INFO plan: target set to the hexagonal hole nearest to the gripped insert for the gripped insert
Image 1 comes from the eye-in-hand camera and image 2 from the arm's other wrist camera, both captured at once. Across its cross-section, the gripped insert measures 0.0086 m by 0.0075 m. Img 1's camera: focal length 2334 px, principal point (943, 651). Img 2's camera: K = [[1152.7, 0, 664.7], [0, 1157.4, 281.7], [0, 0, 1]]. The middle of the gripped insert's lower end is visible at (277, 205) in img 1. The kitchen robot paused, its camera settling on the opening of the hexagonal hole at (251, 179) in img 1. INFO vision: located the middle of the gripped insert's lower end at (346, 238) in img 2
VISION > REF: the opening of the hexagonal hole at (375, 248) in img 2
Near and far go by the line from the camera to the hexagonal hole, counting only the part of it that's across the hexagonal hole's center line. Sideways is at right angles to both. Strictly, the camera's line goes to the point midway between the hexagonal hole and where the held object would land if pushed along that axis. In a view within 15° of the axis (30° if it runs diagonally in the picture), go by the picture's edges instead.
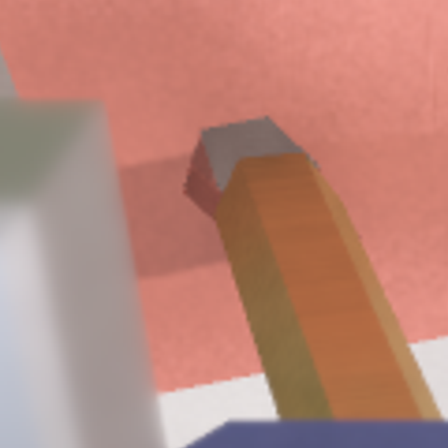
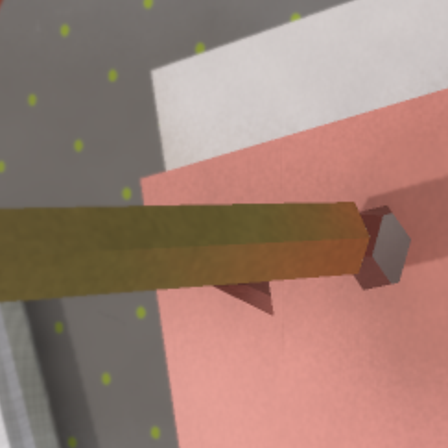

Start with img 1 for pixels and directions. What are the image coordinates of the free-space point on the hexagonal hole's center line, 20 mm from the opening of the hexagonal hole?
(219, 298)
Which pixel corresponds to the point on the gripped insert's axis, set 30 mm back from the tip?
(341, 369)
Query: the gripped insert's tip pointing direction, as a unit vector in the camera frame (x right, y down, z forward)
[-0.36, -0.47, 0.81]
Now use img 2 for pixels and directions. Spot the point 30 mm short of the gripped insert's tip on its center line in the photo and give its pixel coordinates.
(55, 252)
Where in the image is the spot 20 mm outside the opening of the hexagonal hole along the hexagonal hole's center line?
(233, 247)
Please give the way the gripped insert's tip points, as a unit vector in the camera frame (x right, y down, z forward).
[0.60, -0.07, 0.80]
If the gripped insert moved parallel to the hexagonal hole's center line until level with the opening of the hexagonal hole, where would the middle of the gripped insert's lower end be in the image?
(361, 238)
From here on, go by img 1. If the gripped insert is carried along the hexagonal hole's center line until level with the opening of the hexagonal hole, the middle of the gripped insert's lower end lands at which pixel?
(280, 193)
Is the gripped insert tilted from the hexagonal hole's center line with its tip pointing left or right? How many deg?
Left, 11°
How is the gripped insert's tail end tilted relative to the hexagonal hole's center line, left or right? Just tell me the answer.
Right
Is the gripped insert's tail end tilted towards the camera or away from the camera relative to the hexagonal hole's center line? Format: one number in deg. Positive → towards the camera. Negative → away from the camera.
7
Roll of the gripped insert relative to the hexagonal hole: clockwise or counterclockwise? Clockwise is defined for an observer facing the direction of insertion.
Clockwise
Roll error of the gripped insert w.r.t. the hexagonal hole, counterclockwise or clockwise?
Clockwise
